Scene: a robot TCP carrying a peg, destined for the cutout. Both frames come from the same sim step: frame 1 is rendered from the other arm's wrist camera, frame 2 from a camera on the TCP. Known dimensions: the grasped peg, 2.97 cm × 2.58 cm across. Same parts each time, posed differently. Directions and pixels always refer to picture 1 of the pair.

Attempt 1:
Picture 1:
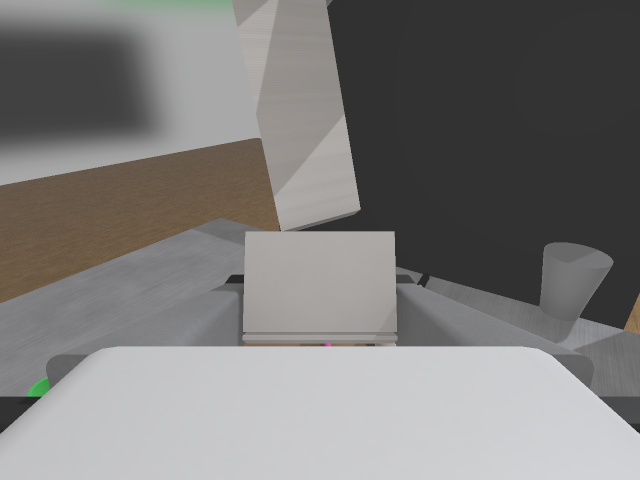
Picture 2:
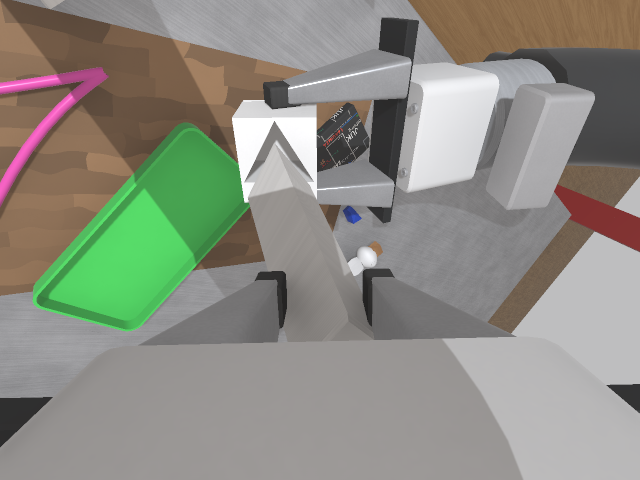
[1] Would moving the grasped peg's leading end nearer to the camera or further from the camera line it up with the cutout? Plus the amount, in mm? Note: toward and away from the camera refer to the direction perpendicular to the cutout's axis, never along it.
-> Nearer, 0.1 mm

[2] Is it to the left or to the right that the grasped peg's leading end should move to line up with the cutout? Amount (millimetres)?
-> Right, 3.2 mm

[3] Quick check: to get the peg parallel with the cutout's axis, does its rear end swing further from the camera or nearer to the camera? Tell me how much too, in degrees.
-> Further, 17°

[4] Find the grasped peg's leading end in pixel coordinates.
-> [310, 223]

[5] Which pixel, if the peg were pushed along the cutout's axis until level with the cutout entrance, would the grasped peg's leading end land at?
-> [310, 239]

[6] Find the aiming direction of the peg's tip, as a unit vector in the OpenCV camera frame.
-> [0.19, 0.97, 0.18]

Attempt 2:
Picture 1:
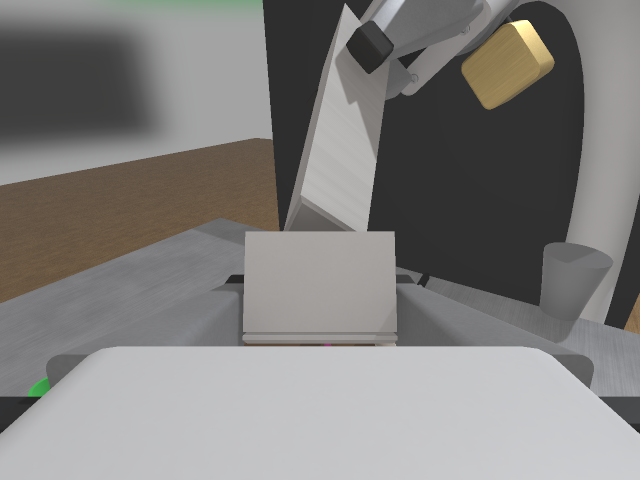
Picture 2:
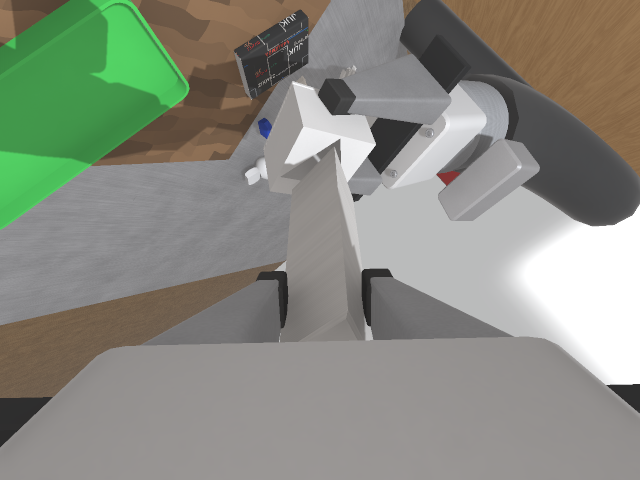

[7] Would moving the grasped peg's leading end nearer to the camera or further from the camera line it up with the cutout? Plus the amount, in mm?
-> Further, 2.8 mm

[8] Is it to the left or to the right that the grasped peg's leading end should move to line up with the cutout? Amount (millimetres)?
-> Right, 1.3 mm

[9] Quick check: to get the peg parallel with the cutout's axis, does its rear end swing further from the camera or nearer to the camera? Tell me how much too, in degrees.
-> Nearer, 16°

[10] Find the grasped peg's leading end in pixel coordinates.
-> [315, 226]

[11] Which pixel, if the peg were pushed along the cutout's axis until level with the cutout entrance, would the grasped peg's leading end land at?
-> [315, 238]

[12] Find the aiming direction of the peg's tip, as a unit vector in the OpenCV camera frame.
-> [-0.18, 0.90, -0.39]

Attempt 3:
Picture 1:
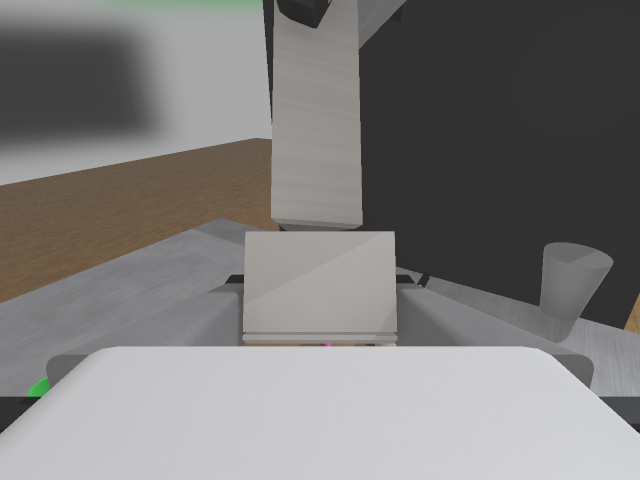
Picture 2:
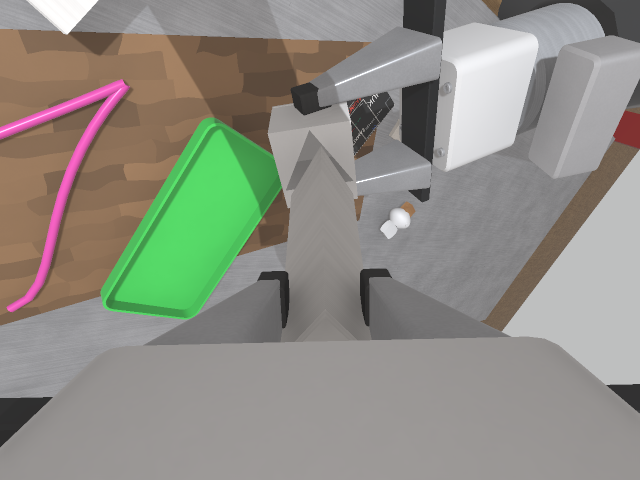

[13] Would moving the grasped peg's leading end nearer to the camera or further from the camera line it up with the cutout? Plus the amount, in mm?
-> Further, 1.9 mm

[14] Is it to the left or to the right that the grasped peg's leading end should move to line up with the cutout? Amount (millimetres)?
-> Right, 3.6 mm

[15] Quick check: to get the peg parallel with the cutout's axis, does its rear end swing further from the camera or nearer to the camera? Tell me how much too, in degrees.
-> Nearer, 1°

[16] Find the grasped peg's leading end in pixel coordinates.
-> [308, 229]

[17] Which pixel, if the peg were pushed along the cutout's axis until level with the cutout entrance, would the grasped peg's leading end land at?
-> [308, 238]

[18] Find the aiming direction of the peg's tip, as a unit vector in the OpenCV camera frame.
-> [0.00, 0.99, -0.14]

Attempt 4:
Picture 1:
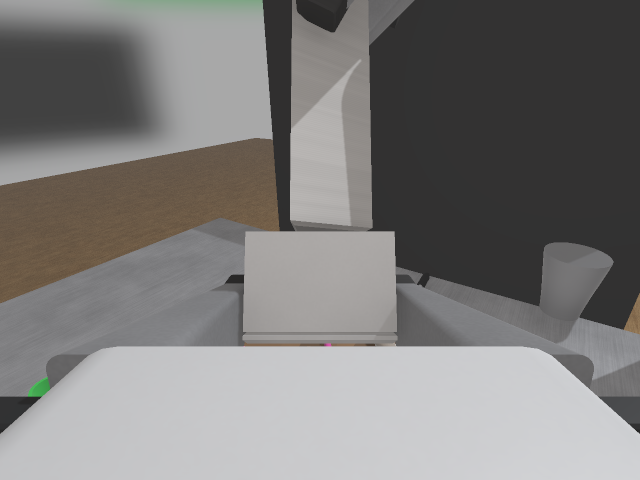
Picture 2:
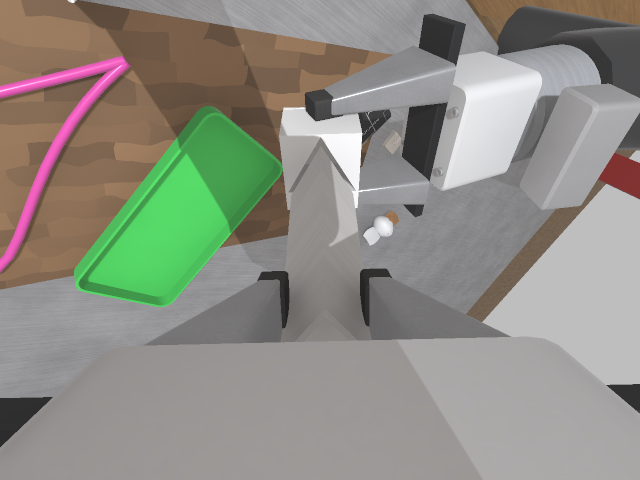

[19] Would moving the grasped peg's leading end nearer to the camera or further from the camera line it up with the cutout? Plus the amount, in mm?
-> 0.0 mm

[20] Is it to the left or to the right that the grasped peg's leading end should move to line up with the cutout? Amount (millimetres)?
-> 0.0 mm

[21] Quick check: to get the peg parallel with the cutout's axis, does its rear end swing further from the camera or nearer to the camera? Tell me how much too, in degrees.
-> 0°

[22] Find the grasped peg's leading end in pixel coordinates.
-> [320, 231]

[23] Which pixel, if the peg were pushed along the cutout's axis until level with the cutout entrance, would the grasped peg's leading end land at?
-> [320, 239]

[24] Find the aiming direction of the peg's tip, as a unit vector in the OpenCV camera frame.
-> [0.00, 0.99, -0.12]

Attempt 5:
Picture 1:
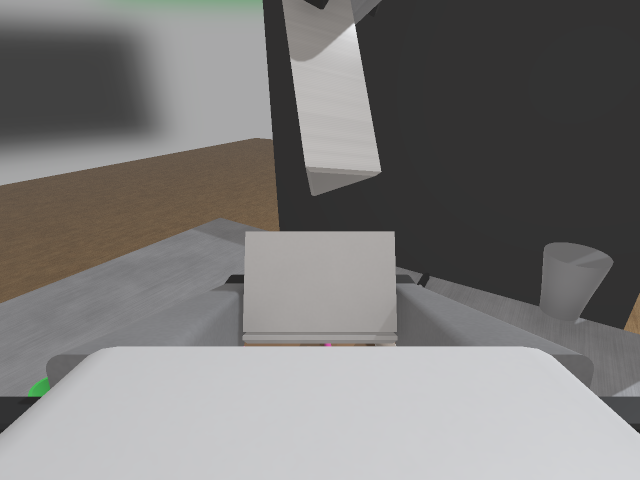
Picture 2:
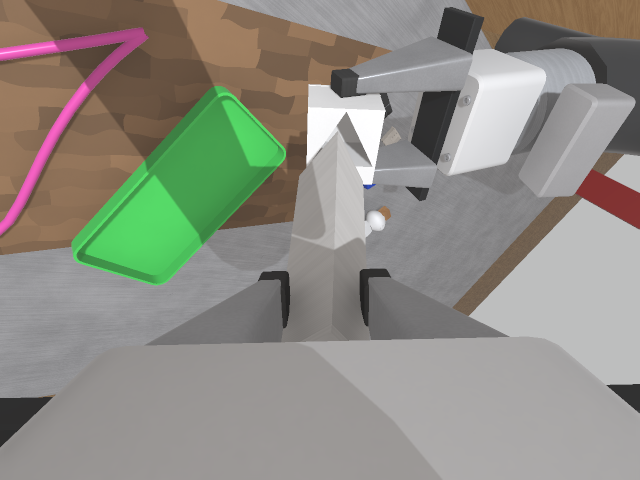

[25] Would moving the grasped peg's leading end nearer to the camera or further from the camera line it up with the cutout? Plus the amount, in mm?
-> Nearer, 6.0 mm

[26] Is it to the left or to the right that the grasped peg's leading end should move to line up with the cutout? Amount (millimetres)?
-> Left, 4.6 mm

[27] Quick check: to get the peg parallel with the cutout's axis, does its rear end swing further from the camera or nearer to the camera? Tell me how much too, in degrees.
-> Nearer, 3°

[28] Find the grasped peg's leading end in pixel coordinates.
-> [333, 182]

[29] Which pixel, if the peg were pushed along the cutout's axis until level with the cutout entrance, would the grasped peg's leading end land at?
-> [333, 241]

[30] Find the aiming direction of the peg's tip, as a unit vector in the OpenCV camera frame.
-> [0.14, 0.98, -0.17]

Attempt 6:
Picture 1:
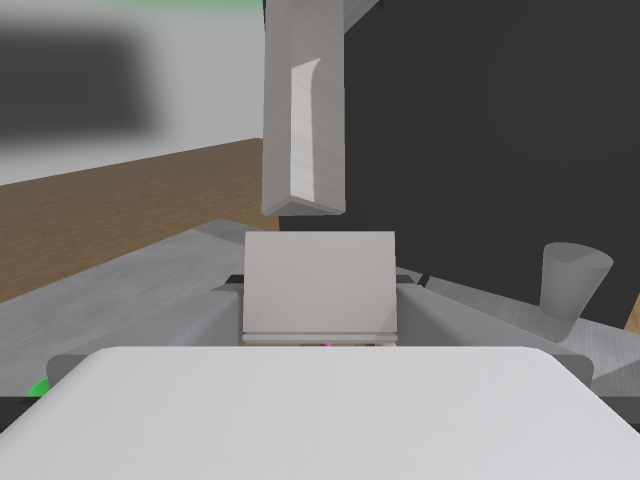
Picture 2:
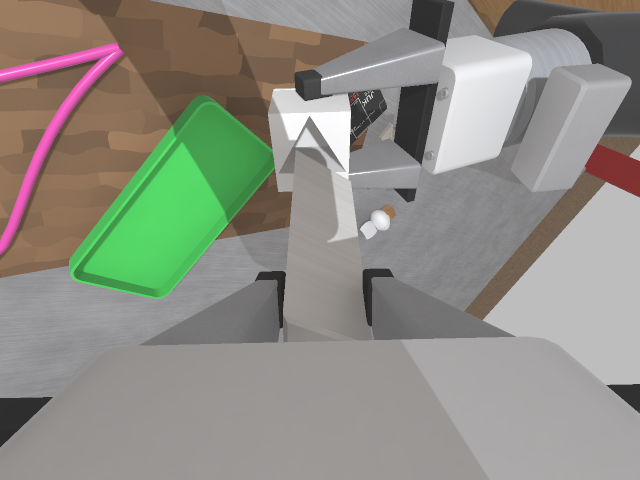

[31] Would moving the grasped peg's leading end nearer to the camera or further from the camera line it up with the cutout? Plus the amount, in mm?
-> Further, 0.8 mm

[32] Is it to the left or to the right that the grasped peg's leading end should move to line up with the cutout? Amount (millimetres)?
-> Right, 6.8 mm

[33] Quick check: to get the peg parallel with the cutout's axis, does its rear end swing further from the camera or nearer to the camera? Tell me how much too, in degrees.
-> 0°

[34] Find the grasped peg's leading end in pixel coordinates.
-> [299, 211]

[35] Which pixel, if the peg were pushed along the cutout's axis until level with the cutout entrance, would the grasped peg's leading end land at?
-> [299, 238]

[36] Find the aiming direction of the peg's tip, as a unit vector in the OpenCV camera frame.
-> [0.00, 0.99, -0.12]
